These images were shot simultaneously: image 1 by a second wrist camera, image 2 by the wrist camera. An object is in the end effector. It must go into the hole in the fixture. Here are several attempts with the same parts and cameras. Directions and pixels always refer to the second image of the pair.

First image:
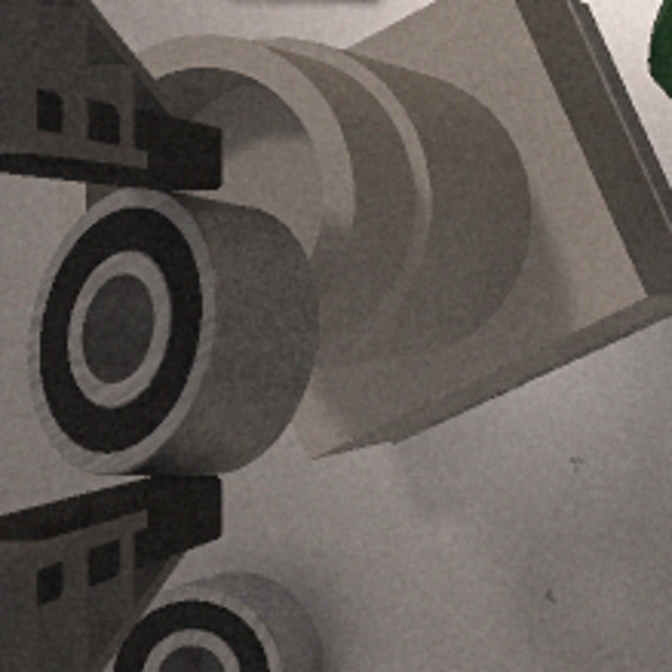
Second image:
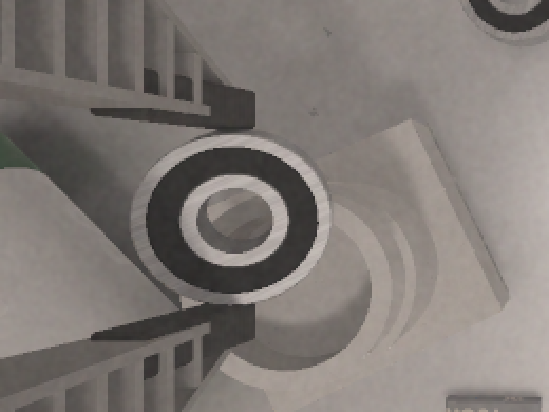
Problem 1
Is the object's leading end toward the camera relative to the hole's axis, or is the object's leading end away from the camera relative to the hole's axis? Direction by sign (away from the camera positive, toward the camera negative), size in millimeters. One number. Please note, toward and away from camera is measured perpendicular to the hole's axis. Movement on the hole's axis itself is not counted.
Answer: 2.5
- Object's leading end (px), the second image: [243, 209]

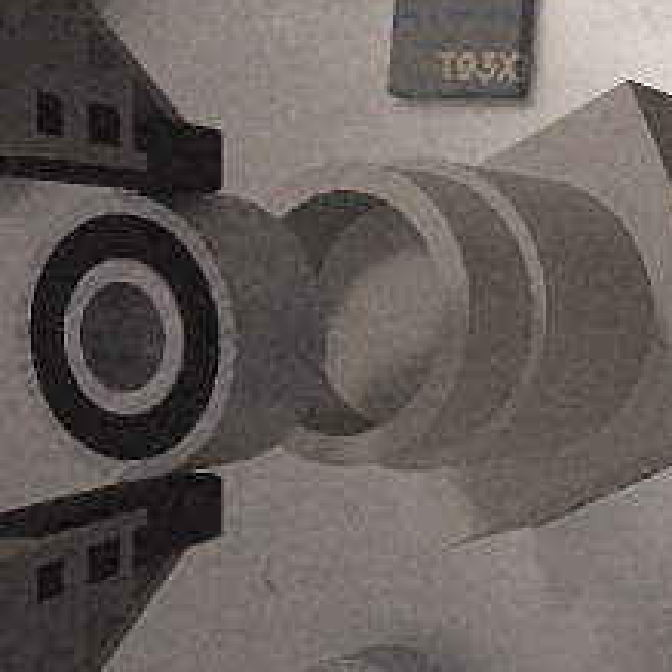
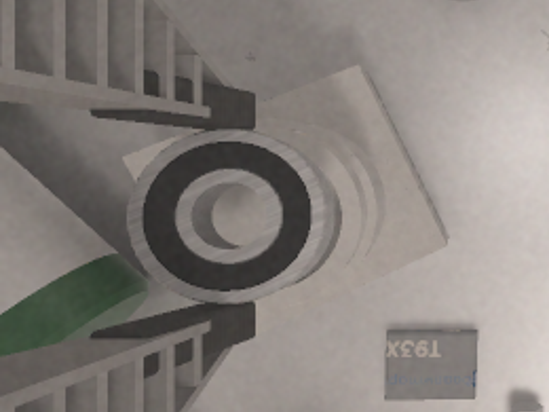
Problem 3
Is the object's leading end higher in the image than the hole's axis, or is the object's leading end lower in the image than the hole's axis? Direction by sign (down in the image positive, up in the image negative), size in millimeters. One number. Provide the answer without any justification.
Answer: -1.9
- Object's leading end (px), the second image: [246, 215]

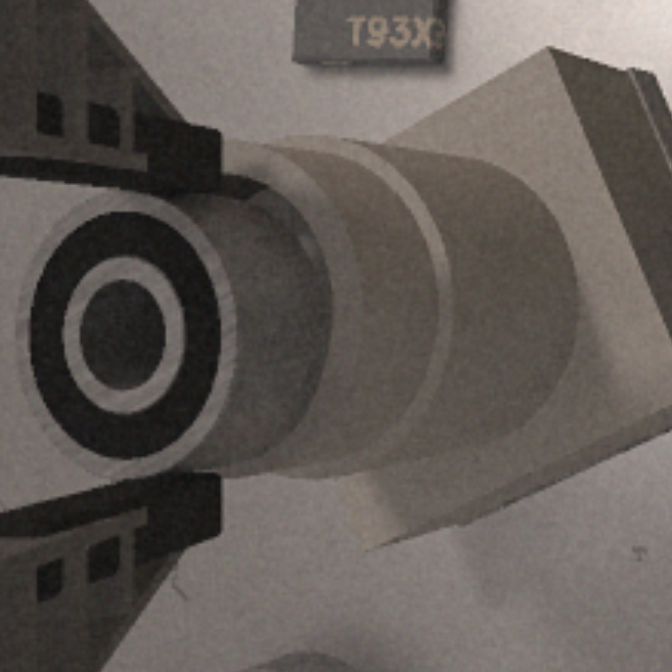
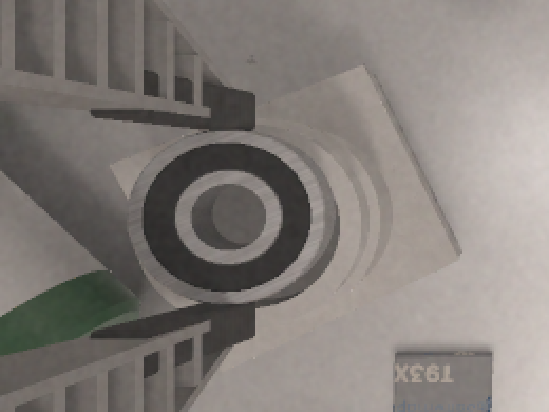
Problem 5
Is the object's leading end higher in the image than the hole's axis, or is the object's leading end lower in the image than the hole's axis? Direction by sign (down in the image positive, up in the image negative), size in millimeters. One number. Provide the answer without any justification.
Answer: -2.4
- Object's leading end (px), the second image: [247, 213]

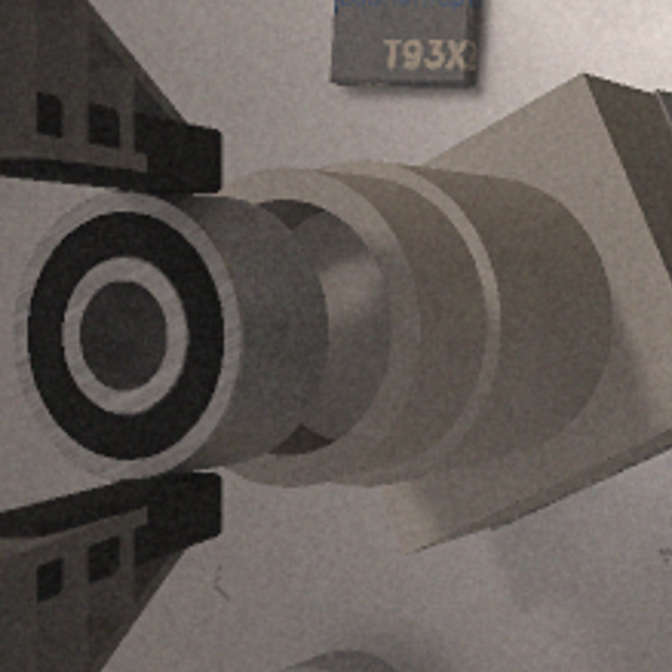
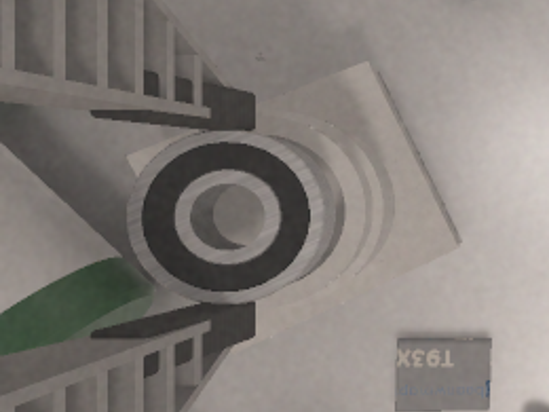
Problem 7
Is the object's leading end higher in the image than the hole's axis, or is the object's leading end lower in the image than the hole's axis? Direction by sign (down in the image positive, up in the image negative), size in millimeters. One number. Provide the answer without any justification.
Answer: 0.0
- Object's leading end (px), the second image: [247, 214]

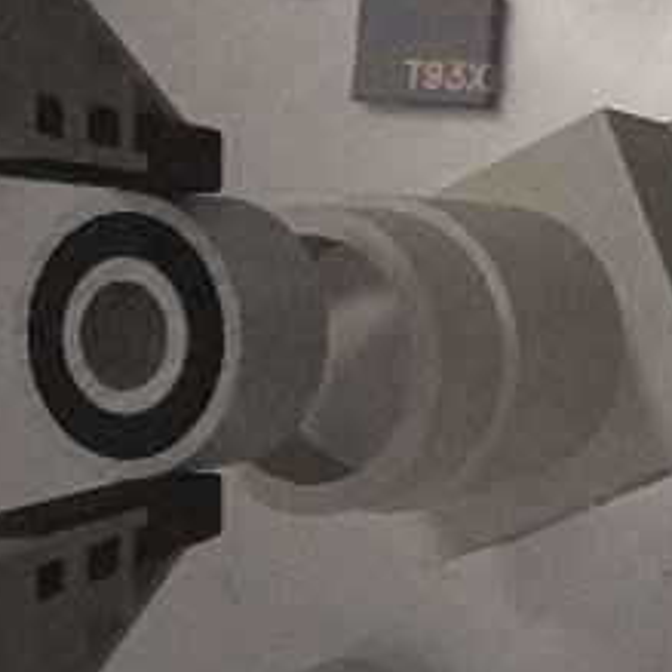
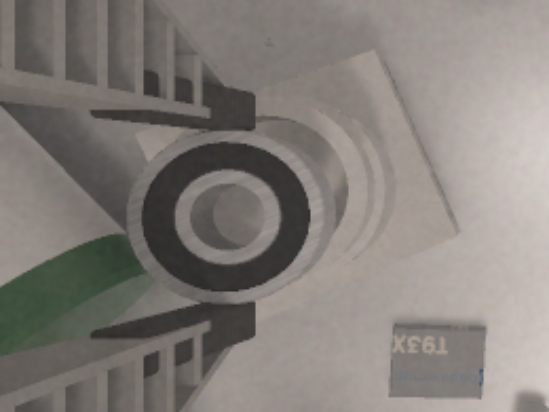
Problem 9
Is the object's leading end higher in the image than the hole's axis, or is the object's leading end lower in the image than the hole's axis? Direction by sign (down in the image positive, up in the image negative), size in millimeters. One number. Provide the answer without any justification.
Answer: 4.0
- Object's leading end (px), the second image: [247, 214]
